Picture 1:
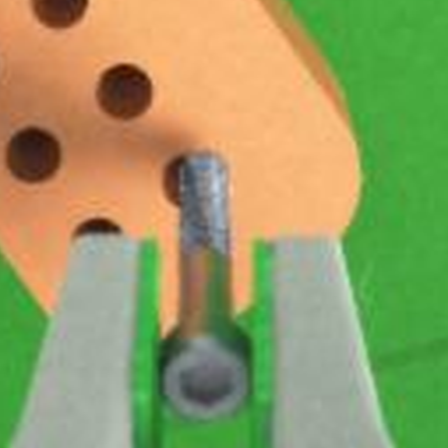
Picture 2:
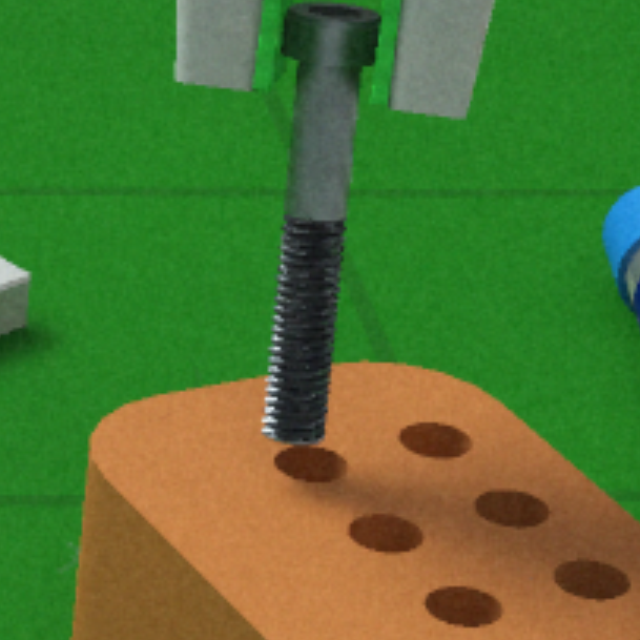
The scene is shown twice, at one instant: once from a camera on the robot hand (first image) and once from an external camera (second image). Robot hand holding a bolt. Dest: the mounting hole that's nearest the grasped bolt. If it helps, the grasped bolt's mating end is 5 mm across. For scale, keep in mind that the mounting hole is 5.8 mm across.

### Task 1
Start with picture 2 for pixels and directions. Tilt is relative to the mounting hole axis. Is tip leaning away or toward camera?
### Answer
toward

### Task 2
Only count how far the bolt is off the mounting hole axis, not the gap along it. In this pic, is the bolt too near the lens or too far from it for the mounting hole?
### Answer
Too near

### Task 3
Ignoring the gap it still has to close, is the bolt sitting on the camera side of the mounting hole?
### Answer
Yes

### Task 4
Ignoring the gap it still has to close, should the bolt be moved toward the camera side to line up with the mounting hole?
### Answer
No

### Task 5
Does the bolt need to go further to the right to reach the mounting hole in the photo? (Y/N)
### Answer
Y

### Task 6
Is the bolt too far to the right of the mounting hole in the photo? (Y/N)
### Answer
N

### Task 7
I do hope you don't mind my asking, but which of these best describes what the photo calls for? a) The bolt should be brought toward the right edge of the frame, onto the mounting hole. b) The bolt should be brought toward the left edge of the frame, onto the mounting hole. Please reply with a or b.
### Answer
a
